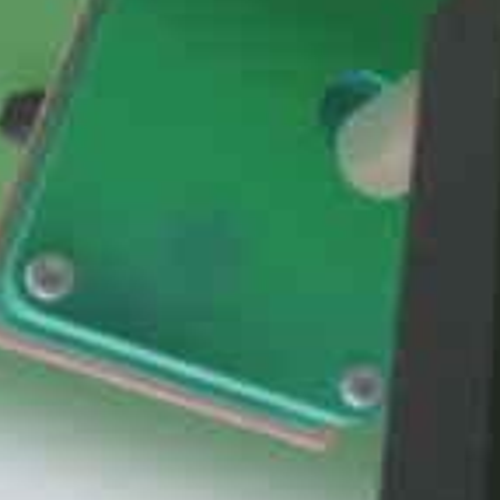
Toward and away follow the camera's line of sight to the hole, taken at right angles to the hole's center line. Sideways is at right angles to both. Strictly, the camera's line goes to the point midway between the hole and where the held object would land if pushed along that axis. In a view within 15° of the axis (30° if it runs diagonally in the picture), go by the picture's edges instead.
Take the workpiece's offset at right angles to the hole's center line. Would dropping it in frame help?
No
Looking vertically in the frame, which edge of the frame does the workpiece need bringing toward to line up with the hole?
The top edge
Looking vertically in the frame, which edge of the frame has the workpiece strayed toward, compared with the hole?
The bottom edge
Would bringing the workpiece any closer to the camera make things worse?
Yes
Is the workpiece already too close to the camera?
Yes
